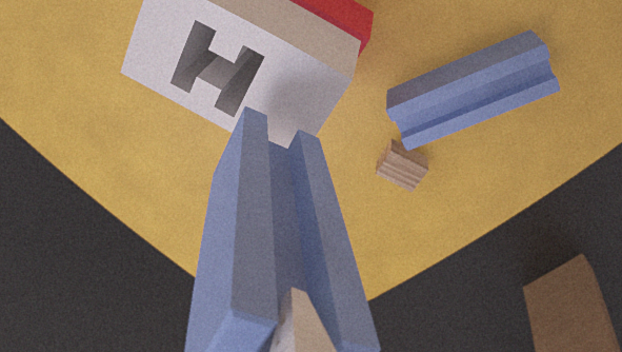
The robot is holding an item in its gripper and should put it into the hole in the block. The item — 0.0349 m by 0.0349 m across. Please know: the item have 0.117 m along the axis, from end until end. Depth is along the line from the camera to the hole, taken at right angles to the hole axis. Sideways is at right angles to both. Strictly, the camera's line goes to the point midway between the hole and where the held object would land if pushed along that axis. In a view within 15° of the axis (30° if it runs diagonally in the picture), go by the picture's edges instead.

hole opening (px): (214, 70)
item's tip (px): (265, 155)
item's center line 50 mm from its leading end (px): (267, 218)
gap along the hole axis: 0.0217 m
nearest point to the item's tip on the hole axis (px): (197, 88)
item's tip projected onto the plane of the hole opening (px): (276, 131)
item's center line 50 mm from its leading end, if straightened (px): (230, 228)
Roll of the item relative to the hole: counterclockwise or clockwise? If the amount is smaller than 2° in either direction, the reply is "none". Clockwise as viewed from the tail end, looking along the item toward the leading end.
none
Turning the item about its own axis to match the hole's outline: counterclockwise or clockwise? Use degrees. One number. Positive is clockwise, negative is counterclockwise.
1
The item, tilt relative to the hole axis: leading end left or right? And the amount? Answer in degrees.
left, 9°
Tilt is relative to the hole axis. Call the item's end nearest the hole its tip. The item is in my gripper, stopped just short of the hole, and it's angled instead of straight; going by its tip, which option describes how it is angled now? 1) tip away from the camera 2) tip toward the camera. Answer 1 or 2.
1
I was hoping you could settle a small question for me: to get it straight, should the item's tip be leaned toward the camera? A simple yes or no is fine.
Yes
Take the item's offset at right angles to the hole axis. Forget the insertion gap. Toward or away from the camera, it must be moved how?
Toward the camera
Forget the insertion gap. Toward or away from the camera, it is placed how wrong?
Too far away from the camera
